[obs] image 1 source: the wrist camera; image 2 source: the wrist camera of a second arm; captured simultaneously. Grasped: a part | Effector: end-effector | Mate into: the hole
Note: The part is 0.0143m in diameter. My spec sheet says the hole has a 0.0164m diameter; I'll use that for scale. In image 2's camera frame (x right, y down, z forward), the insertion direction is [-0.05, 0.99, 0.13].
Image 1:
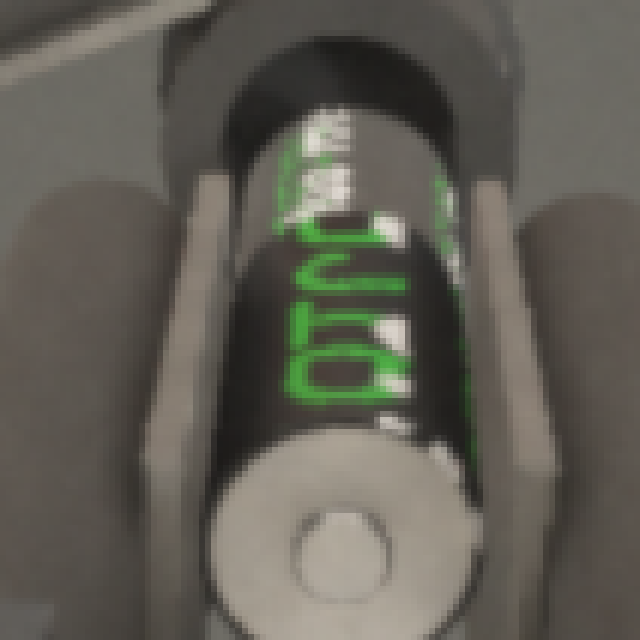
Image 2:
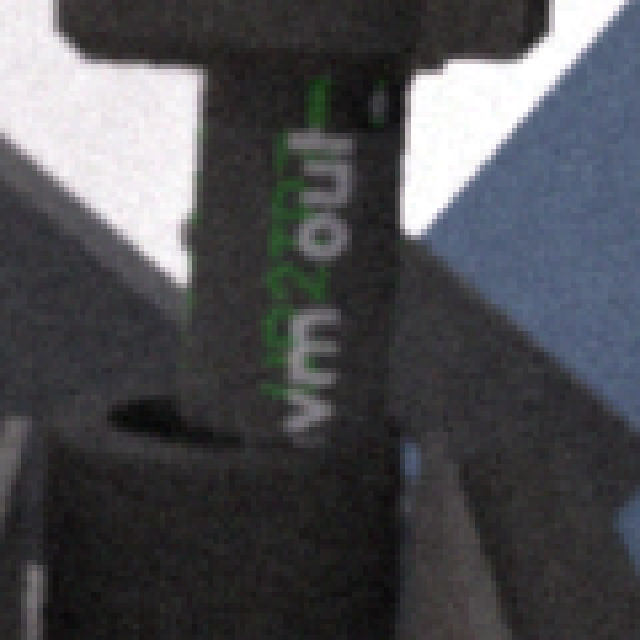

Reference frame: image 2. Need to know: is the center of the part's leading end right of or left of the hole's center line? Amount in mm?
3.8 mm right

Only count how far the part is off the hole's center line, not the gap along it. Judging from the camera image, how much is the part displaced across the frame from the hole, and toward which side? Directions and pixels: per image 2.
3.8 mm toward the right

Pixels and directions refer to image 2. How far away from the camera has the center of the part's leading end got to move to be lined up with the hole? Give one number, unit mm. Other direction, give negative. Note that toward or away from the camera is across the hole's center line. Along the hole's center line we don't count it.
1.0

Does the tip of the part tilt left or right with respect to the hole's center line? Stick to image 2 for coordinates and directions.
Left
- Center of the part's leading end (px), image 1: [348, 206]
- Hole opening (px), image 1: [341, 150]
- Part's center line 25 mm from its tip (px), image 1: [346, 349]
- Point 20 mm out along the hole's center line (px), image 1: [339, 244]
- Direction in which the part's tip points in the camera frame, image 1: [-0.08, -0.23, 0.97]
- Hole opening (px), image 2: [226, 419]
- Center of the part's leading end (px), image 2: [283, 419]
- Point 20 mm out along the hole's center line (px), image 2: [238, 127]
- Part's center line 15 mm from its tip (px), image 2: [298, 201]
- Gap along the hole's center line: 0.4 mm
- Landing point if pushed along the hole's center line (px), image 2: [283, 424]
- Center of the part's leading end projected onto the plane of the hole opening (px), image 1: [348, 204]
